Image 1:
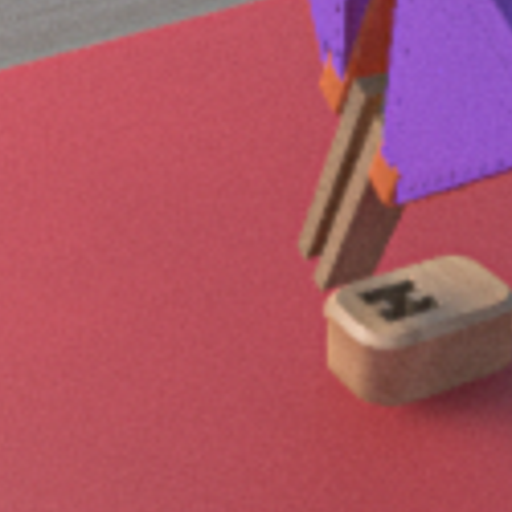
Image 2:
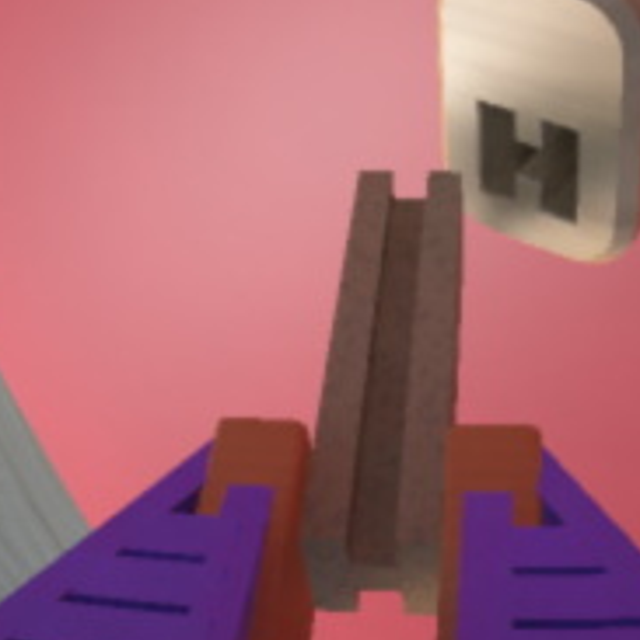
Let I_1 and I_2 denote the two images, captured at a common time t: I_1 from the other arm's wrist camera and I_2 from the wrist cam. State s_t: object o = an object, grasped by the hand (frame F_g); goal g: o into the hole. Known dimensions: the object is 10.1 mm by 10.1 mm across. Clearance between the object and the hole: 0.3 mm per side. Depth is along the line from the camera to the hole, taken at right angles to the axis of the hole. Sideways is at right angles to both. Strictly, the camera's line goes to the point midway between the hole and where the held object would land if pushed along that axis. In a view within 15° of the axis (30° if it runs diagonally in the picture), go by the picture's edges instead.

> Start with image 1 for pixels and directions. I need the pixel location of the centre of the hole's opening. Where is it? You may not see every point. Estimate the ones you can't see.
(399, 300)
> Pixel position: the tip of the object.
(335, 261)
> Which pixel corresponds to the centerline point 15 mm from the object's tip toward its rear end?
(354, 213)
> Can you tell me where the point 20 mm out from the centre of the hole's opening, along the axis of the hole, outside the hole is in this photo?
(400, 197)
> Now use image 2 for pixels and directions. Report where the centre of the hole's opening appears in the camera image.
(527, 162)
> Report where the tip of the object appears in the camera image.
(412, 211)
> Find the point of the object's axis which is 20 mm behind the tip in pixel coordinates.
(398, 352)
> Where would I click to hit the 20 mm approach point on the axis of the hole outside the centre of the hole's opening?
(408, 281)
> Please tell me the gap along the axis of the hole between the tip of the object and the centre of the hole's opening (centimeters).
0.47 cm
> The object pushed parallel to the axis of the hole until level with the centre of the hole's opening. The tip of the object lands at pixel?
(438, 187)
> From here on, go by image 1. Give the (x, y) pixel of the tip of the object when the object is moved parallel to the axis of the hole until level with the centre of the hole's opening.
(335, 284)
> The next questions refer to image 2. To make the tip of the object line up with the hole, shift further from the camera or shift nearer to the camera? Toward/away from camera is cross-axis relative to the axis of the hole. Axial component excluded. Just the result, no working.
nearer
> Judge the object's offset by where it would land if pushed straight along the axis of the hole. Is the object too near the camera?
No
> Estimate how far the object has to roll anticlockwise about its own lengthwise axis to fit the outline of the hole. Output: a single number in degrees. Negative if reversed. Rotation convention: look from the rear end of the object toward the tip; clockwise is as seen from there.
0.6
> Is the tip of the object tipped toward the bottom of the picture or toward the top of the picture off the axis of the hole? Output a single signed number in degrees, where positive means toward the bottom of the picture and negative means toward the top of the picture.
-24.8
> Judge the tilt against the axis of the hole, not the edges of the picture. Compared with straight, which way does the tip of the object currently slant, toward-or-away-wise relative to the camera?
Away from the camera
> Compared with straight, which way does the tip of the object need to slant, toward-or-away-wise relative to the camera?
Toward the camera
